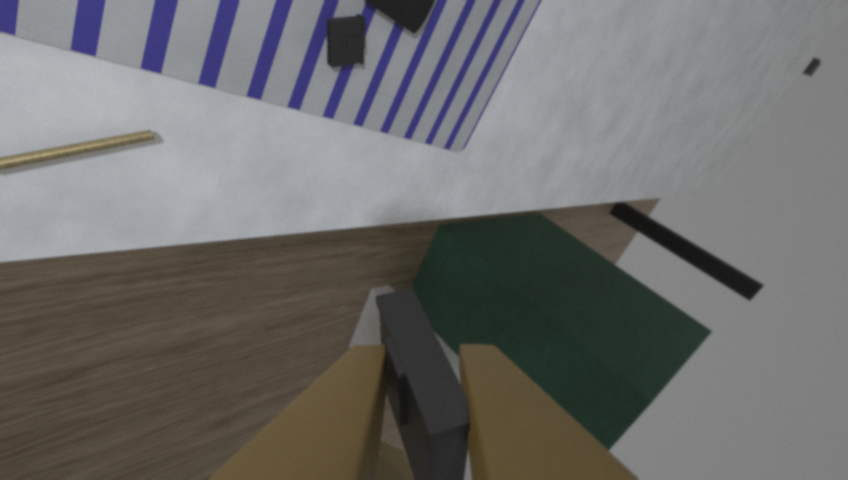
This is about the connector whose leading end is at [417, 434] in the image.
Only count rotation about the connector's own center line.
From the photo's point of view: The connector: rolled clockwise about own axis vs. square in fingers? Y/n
no
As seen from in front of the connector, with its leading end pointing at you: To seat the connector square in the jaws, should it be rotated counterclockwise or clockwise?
counterclockwise
